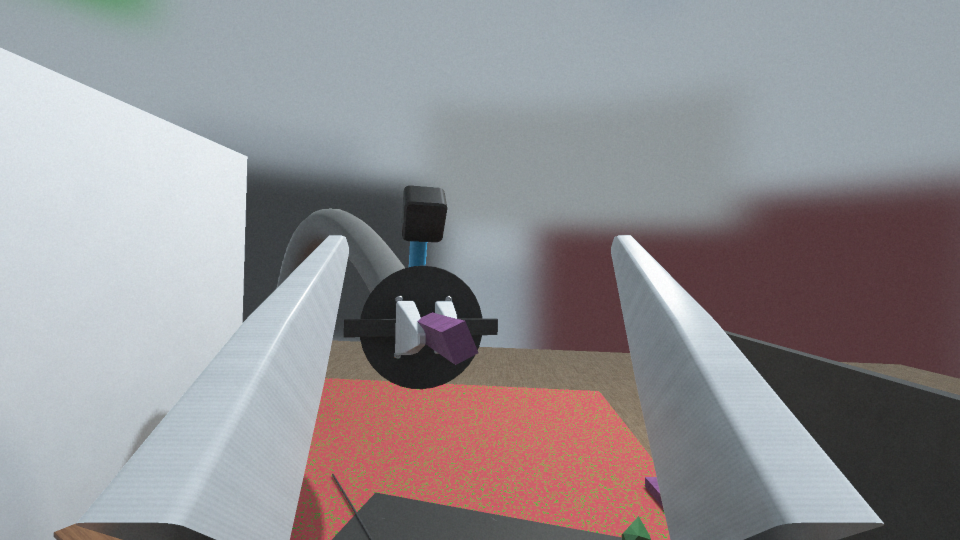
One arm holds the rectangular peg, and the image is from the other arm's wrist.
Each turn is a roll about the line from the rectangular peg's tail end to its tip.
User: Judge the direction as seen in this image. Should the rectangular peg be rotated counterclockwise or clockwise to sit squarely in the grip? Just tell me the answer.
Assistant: clockwise
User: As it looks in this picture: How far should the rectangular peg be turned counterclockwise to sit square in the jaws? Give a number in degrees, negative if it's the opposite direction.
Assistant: -24
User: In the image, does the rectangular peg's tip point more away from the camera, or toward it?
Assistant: toward
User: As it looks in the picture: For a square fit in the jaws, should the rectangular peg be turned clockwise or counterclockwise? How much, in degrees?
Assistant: clockwise, 24°
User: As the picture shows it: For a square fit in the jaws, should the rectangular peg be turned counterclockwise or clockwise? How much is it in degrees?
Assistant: clockwise, 24°
